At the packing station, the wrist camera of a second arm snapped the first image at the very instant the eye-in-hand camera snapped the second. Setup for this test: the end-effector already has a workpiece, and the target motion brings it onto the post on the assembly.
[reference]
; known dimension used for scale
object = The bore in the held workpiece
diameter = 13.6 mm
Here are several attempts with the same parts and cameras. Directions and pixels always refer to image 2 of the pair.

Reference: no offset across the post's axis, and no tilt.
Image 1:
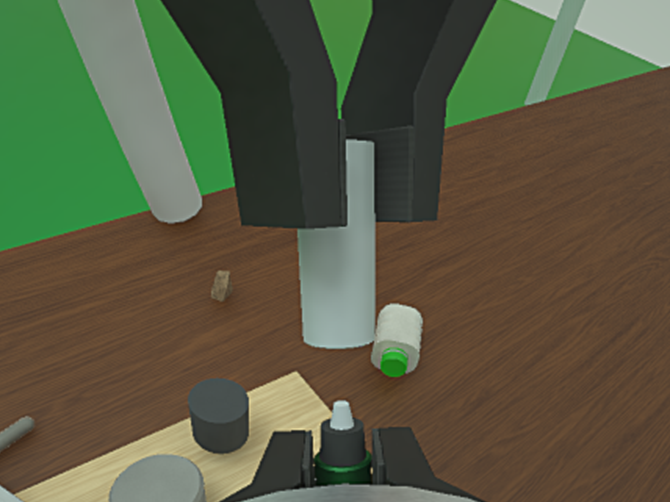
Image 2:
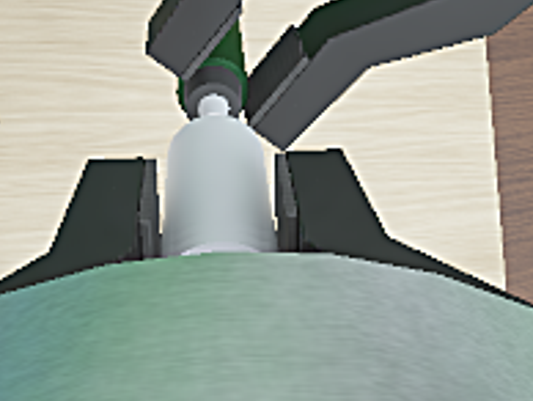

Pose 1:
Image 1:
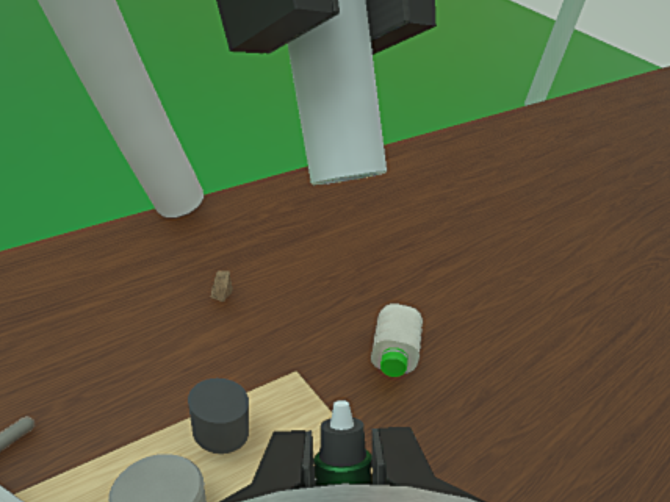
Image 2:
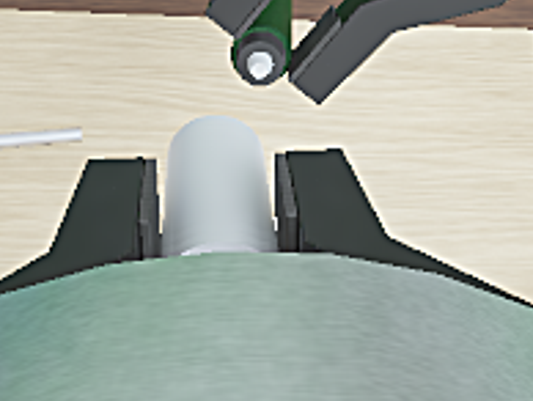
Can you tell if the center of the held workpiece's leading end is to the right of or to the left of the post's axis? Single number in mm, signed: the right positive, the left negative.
-5.4
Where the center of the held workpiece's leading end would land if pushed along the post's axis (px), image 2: [233, 79]
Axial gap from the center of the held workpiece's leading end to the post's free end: 51.7 mm
